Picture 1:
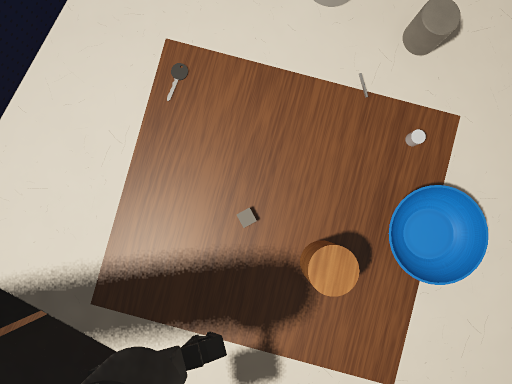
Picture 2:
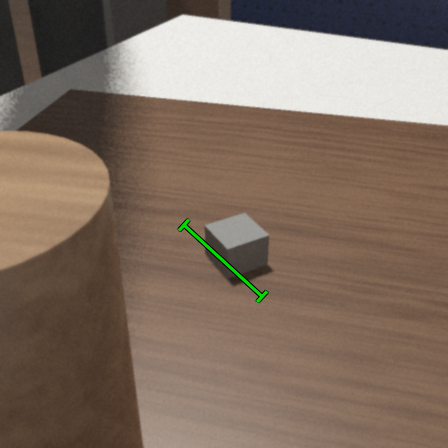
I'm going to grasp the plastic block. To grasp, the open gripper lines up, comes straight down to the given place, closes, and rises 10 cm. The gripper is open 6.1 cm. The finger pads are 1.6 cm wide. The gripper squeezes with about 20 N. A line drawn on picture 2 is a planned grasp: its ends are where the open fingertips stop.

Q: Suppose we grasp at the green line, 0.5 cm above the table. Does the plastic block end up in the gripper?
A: Yes
